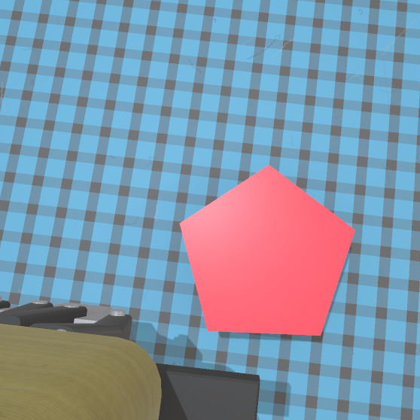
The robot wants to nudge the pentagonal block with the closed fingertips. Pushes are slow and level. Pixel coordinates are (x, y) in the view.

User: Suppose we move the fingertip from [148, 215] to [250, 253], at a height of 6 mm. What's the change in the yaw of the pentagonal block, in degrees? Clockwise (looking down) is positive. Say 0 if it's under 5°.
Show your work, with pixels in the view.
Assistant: In the view, it goes mostly right.
The center of mass is at [264, 256].
The push's line passes through the center of mass.
Pushing right, through the center of mass, slides it with almost no turn.
Answer: 0
